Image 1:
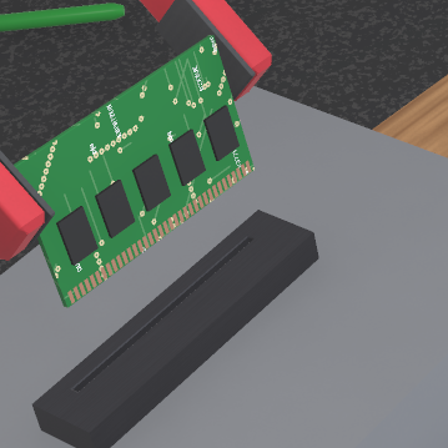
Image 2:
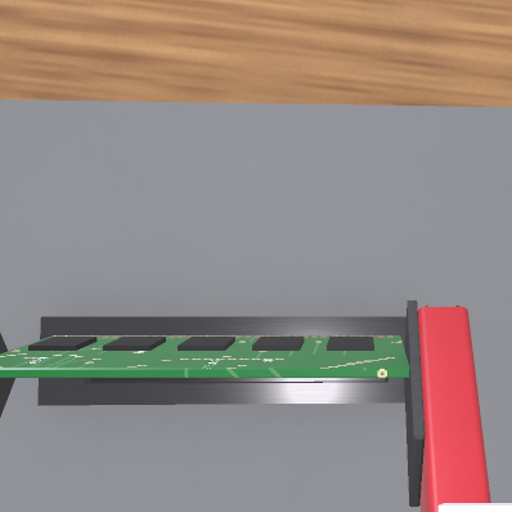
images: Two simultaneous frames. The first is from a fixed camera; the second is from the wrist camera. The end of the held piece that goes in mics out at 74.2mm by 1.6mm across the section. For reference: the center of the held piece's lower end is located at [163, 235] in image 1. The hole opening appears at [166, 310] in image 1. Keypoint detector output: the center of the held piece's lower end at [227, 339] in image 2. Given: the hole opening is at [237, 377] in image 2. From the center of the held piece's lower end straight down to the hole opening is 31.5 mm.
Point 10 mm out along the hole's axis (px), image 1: [158, 284]
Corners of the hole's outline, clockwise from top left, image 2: [90, 374], [382, 372], [382, 381], [89, 382]
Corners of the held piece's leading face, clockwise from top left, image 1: [68, 304], [247, 171], [251, 172], [72, 305]
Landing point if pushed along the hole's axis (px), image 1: [186, 320]
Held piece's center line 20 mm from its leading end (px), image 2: [209, 352]
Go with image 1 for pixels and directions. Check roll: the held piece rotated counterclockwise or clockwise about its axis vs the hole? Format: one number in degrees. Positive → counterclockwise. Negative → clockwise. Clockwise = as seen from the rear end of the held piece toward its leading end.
0
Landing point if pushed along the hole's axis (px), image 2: [239, 345]
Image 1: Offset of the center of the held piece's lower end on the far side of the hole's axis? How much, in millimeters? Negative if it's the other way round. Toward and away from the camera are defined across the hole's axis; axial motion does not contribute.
-6.4
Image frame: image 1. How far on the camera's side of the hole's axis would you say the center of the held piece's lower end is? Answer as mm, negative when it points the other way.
6.4
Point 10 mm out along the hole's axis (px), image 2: [234, 377]
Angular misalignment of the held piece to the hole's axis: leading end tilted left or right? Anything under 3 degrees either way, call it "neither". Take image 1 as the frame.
Right
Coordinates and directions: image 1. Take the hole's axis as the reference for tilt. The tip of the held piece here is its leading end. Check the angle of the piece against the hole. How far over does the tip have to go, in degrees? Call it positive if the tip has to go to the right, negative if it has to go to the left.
-4°
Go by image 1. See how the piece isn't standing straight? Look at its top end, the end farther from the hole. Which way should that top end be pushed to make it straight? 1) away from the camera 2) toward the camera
2
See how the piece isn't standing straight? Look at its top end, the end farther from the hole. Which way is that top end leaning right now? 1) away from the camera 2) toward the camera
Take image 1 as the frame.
1
